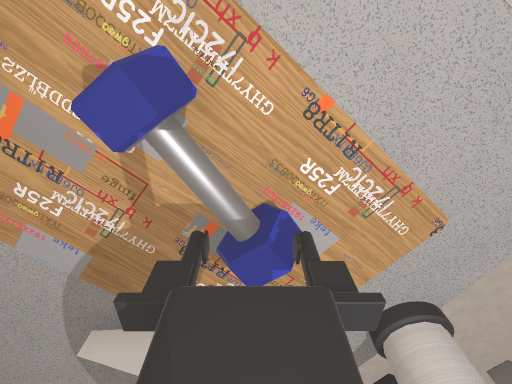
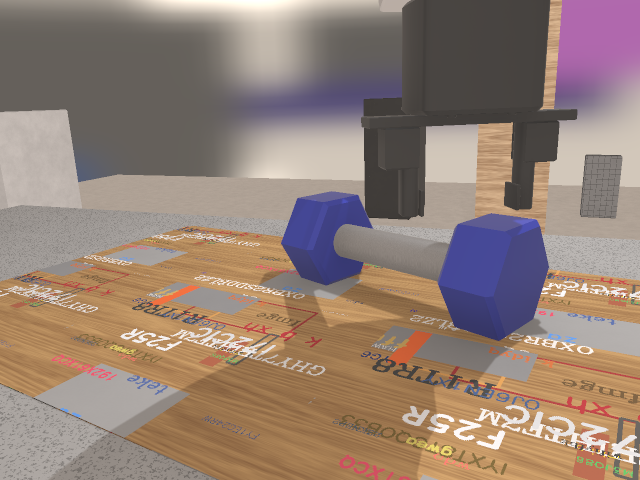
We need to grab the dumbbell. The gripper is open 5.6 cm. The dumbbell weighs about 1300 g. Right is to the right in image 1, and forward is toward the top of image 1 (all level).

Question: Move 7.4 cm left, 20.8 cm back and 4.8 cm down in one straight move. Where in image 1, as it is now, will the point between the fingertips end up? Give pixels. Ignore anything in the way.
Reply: [192, 351]

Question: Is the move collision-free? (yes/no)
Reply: no

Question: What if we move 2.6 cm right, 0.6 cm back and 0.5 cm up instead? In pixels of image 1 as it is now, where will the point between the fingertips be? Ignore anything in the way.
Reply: [291, 252]

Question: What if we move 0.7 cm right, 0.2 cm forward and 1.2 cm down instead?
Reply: [261, 226]

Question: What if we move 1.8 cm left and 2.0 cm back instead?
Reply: [226, 262]
